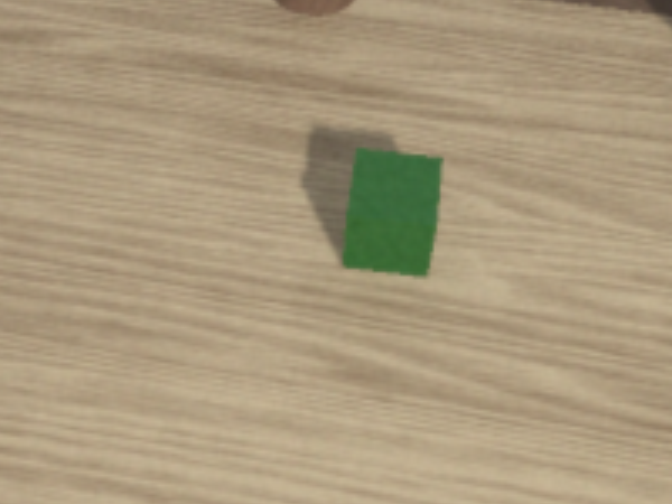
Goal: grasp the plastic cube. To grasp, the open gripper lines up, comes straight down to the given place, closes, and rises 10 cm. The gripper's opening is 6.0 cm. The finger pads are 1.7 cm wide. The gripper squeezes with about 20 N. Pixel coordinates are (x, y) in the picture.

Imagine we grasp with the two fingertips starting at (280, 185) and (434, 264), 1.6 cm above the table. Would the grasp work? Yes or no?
Yes
